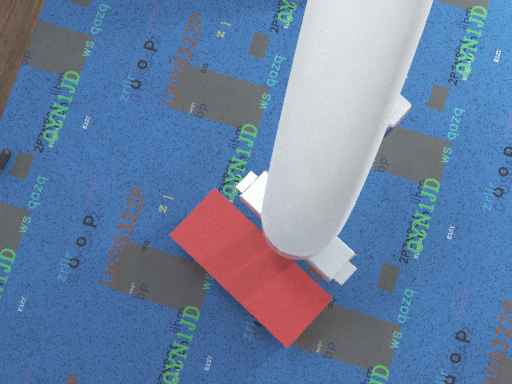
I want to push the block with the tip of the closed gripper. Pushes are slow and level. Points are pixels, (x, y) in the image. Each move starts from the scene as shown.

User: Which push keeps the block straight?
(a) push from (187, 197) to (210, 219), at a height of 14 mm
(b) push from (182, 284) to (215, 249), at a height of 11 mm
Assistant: (a)

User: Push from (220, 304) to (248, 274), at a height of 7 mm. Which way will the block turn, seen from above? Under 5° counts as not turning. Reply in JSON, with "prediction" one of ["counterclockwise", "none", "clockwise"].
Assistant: {"prediction": "none"}

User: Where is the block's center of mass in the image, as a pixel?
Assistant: (250, 268)
